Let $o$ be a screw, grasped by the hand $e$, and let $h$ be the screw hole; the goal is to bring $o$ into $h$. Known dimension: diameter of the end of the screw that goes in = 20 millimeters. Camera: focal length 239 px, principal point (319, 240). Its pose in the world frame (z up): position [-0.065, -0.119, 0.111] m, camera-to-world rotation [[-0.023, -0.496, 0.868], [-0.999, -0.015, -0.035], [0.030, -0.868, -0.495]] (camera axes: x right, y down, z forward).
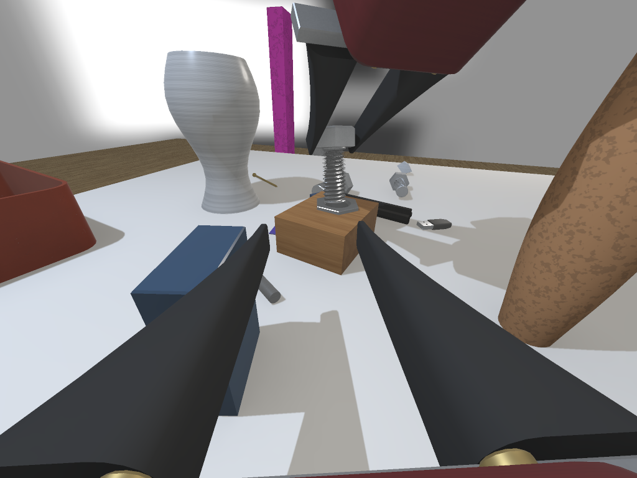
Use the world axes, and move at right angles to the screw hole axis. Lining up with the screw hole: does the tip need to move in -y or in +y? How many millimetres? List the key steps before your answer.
Move right ≈ 2.1 mm, along [-0.11, -0.99, 0.00]
Move away from the camera ≈ 2.5 mm, along [0.99, -0.11, 0.00]
y: 2.1 × -0.99 + 2.5 × -0.11 = -2.4 mm
Answer: -y, 2.4 mm

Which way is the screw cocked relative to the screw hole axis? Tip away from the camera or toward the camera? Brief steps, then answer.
If it were straight, the screw would be seen about 70° from end-on
It's seen about 80° from end-on
Its tail end leans 80 - 70 = 10° away from the camera, so its tip points toward the camera
Answer: toward

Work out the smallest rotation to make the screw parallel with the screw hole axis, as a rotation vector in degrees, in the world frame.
[4, -10, 0]

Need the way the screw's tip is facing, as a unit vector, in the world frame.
[-0.18, -0.06, -0.98]

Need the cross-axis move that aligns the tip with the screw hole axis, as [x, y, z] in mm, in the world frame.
[2.3, -2.4, 0.0]

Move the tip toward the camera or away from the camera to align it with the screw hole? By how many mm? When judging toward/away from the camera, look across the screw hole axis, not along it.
Unclear from this view: probably between 3.0 mm toward and 8.0 mm away. I'd look again from closer, or from another side.

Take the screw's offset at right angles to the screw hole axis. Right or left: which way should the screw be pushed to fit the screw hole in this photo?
It should be pushed to the right.
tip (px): (334, 201)
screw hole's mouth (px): (337, 202)
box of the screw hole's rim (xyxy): [325, 198, 348, 207]
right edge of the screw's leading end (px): (345, 201)
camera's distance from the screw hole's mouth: 21.4 cm
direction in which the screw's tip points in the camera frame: [0.04, 0.94, 0.33]
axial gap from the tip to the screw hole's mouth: 1.9 mm
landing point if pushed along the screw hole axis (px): (334, 203)
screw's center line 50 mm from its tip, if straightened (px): (338, 139)
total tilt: 11°
